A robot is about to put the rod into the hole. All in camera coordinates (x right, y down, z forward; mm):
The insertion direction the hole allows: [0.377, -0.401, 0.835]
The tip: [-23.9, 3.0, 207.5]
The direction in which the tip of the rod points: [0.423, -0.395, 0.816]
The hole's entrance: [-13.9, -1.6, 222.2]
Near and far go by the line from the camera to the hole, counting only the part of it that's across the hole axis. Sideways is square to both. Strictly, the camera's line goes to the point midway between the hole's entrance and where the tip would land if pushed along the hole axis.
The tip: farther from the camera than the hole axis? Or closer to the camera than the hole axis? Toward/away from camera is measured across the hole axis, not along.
farther
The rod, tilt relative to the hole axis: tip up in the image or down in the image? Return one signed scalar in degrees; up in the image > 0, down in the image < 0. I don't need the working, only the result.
-2
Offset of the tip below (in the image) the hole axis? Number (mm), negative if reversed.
-4.1
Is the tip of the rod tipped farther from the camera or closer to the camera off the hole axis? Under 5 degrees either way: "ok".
ok
